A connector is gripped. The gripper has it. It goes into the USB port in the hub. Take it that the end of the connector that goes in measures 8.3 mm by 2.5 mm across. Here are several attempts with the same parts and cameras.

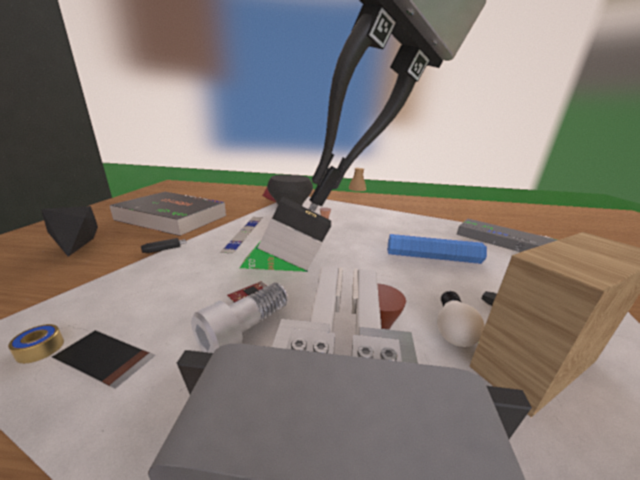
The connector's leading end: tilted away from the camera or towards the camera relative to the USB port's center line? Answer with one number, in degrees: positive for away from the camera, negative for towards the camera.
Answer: -4
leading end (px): (311, 209)
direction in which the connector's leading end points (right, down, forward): [-0.51, 0.81, 0.29]

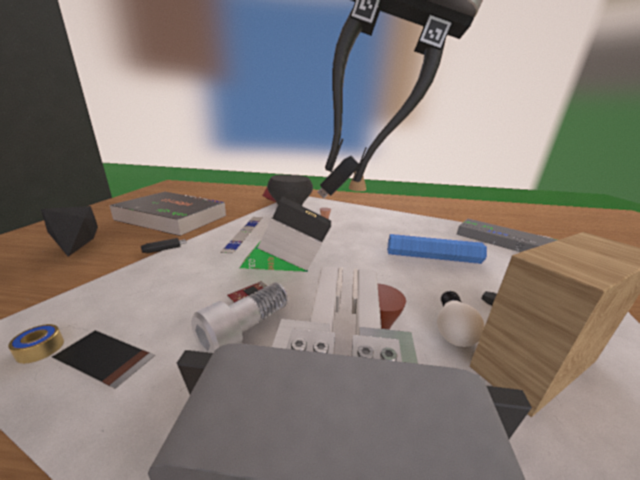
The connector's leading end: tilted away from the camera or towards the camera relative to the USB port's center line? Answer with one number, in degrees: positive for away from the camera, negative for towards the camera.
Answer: +6
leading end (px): (320, 195)
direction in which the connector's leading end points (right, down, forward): [-0.66, 0.62, 0.43]

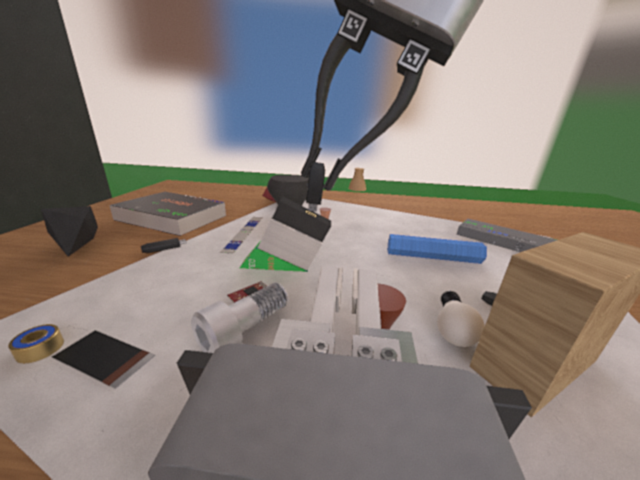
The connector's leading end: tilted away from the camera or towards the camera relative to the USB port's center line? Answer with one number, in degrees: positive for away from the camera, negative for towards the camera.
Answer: -4
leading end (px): (312, 211)
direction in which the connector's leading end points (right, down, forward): [-0.13, 0.94, 0.31]

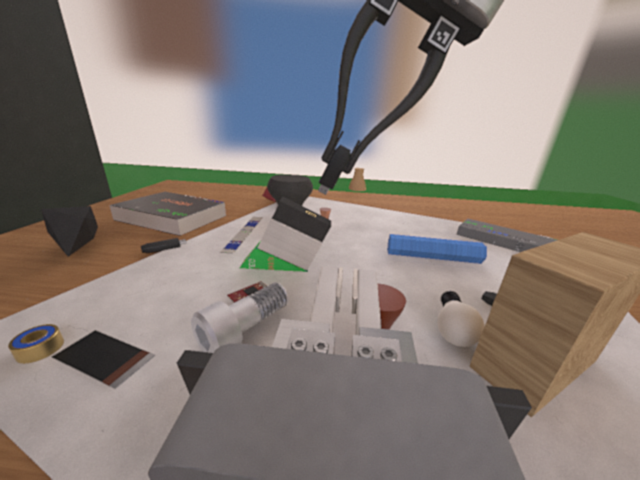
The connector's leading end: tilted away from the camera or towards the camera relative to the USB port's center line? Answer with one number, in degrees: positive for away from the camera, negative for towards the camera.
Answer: 0
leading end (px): (321, 192)
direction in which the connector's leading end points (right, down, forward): [-0.45, 0.81, 0.37]

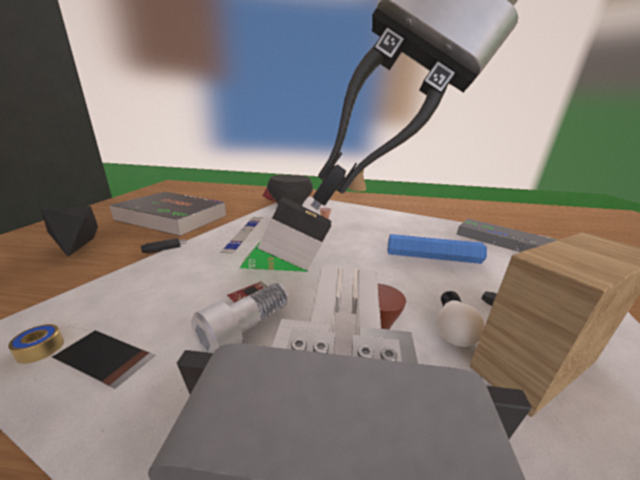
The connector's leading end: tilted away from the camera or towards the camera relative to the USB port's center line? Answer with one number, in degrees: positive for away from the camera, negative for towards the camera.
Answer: -8
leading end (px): (314, 208)
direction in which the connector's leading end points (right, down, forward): [-0.57, 0.79, 0.22]

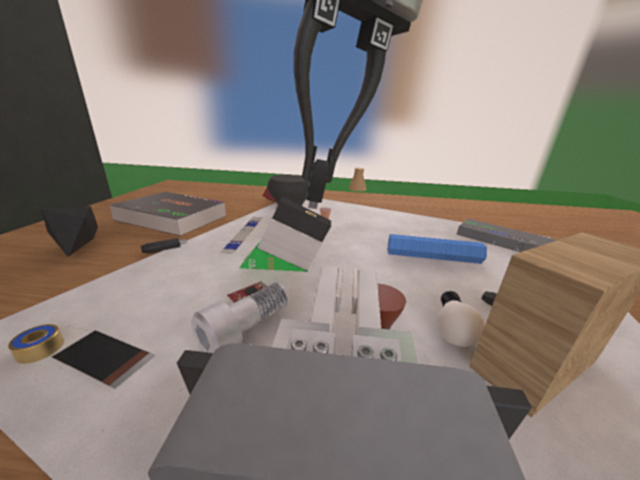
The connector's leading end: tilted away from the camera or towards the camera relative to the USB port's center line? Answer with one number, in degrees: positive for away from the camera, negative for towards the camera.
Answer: 0
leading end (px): (312, 208)
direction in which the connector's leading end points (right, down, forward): [-0.21, 0.90, 0.38]

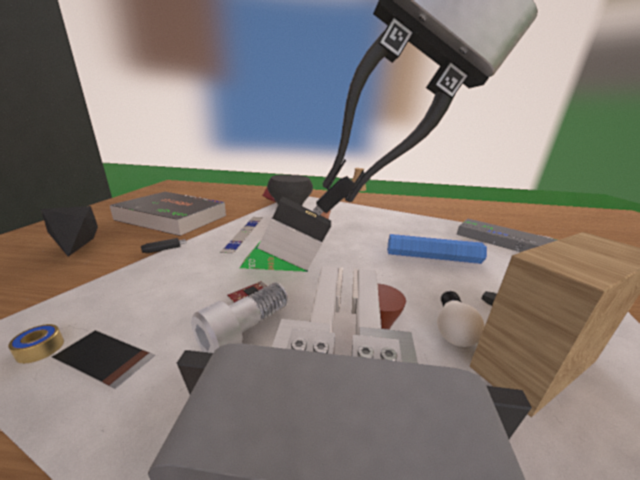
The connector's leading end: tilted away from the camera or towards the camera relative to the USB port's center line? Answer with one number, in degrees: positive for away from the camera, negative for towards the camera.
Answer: +6
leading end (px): (315, 212)
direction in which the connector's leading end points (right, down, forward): [-0.69, 0.59, 0.42]

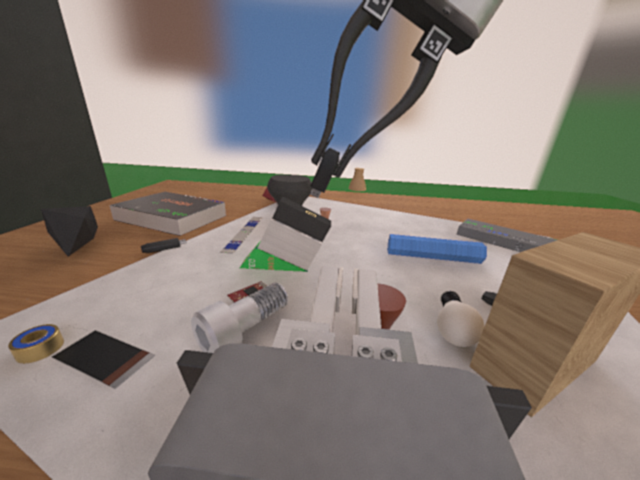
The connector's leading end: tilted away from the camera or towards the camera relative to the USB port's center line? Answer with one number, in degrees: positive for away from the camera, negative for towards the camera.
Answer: 0
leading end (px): (314, 196)
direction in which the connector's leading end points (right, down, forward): [-0.40, 0.83, 0.38]
